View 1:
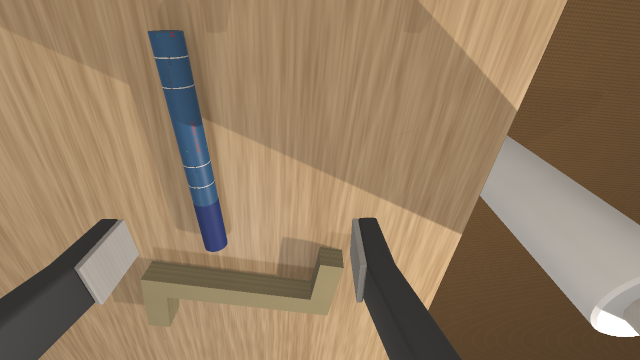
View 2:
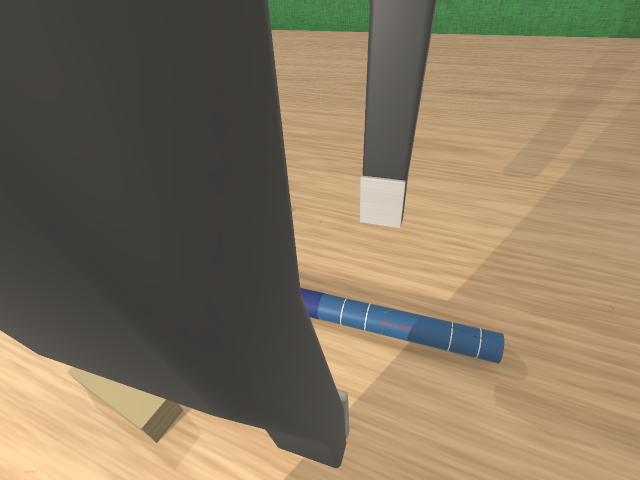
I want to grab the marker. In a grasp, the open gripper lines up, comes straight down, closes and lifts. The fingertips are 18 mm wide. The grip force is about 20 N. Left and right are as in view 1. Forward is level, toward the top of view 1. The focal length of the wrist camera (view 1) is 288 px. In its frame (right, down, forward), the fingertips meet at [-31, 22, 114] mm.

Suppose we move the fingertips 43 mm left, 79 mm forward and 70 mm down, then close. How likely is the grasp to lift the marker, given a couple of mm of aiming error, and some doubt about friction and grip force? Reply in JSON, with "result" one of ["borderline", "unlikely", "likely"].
{"result": "unlikely"}

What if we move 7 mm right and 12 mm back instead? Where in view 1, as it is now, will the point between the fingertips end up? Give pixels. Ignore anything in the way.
[263, 258]

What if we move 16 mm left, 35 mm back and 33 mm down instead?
[236, 243]
